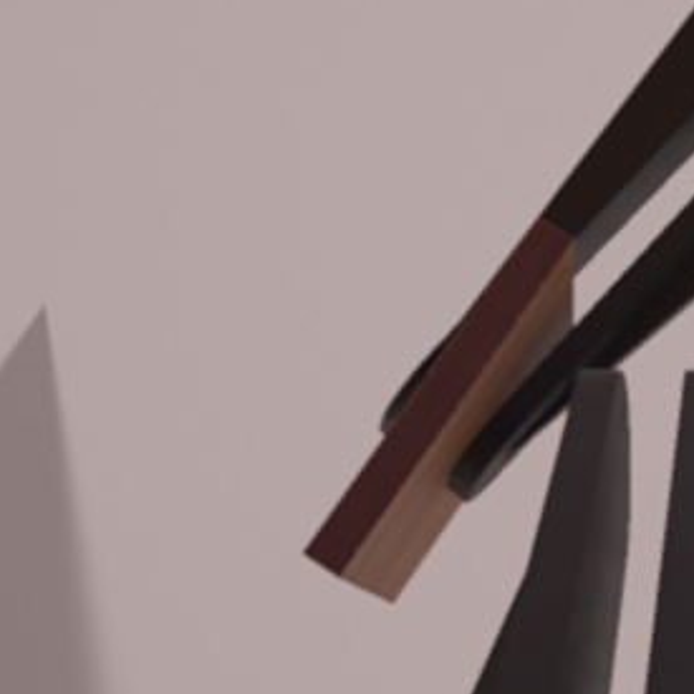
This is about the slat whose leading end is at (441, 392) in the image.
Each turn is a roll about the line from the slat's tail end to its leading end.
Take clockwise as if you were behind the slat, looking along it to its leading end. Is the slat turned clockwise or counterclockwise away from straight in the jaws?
clockwise
